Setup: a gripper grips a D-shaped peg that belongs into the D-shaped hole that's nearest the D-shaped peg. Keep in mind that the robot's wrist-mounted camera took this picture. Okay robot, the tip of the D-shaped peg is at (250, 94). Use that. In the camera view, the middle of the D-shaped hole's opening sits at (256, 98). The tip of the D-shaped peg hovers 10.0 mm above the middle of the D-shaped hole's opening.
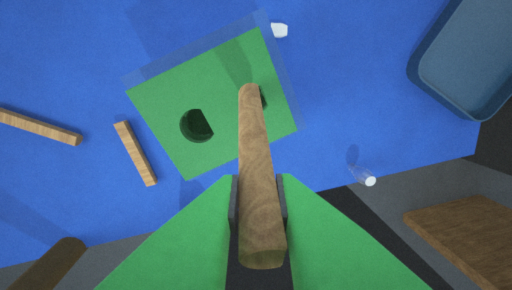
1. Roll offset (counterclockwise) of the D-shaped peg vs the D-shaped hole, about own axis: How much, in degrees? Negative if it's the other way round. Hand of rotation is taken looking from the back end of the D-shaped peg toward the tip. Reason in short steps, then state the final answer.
Across its tip, its midline runs from (242, 94) to (259, 94)
Matched to the D-shaped hole, that would run from (242, 97) to (259, 90)
So it's rolled about 23° clockwise
So: -23
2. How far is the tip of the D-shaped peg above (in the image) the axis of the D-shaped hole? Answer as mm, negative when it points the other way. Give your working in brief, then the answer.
Tip at (250, 94), D-shaped hole at (256, 98)
Gap along the axis ≈ 10.0 mm
Pushed straight in, it lands at (249, 93)
Its miss has a component of 5.9 px up in the image
Scale that way ≈ 1.54 px/mm
Offset = 5.9 / 1.54 = 3.8 mm
So: 3.8
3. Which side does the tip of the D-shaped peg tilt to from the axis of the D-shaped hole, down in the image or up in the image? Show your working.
Tip at (250, 94)
50 mm back along its center line: (256, 150)
If it were straight, that would be at (261, 104)
The difference has a component of 47.3 px down in the image
At about 2.49 px/mm, that's 47.3 / 2.49 = 19.0 mm
Its back end leans asin(19.0 / 50) = 22° that way, so its tip points up in the image
So: up
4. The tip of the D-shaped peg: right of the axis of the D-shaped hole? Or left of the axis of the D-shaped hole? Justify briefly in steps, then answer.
Tip at (250, 94), D-shaped hole at (256, 98)
Gap along the axis ≈ 10.0 mm
Pushed straight in, it lands at (249, 93)
Its miss has a component of 6.9 px left
Scale that way ≈ 1.49 px/mm
Offset = 6.9 / 1.49 = 4.6 mm
So: left
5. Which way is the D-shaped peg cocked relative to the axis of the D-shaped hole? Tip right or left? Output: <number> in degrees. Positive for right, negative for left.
1
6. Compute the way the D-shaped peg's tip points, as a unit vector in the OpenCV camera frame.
[-0.07, -0.66, 0.75]
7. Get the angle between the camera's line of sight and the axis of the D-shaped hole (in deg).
8°
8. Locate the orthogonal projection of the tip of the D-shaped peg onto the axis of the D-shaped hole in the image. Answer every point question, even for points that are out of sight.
(258, 100)
